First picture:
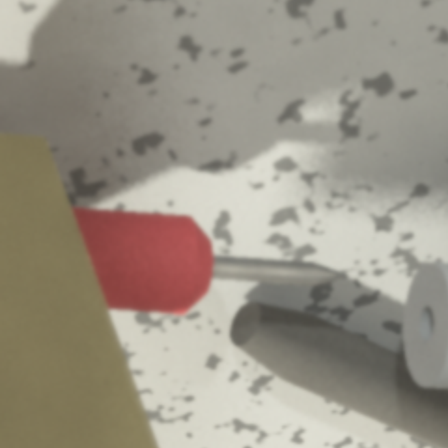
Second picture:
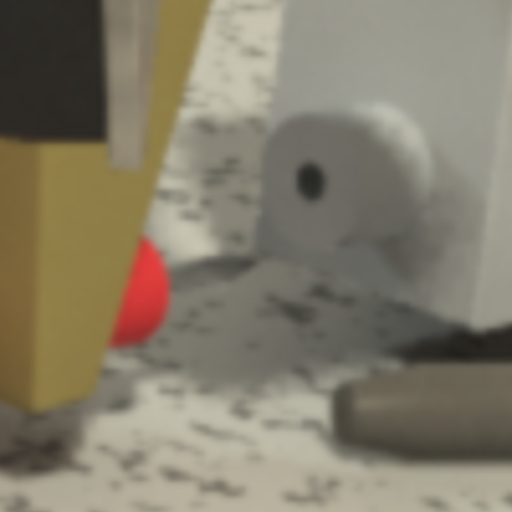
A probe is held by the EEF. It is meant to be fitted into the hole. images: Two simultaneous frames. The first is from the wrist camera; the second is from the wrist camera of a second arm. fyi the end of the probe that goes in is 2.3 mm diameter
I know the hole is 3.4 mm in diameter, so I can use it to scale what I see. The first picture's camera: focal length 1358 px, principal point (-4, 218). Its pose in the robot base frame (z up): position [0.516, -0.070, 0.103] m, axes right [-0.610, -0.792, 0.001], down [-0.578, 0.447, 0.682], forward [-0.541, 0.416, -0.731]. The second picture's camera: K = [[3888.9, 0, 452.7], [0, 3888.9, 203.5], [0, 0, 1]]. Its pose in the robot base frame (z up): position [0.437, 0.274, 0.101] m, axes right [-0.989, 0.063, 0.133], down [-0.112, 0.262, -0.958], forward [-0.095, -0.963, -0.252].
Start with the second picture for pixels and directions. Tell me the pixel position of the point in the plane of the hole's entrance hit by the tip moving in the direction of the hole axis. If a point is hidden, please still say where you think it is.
(305, 252)
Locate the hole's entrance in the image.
(310, 181)
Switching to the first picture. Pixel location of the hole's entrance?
(426, 324)
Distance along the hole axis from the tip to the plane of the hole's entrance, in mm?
6.2 mm
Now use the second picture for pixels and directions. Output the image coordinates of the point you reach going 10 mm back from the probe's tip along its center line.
(174, 276)
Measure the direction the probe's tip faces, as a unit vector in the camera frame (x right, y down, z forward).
[0.63, -0.11, 0.77]
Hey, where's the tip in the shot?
(256, 261)
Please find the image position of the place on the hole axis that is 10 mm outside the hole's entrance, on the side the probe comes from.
(230, 195)
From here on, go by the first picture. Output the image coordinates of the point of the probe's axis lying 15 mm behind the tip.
(193, 265)
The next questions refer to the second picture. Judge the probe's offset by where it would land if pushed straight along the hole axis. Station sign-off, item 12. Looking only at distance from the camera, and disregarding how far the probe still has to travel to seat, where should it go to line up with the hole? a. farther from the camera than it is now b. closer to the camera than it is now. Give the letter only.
b
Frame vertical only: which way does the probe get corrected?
Toward the top
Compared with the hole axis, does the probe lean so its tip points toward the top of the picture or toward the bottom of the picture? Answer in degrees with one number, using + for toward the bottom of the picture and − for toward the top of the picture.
0
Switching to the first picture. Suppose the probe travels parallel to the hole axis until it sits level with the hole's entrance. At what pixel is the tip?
(410, 280)
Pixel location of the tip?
(347, 276)
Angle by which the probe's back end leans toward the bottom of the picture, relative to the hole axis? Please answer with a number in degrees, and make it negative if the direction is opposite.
0
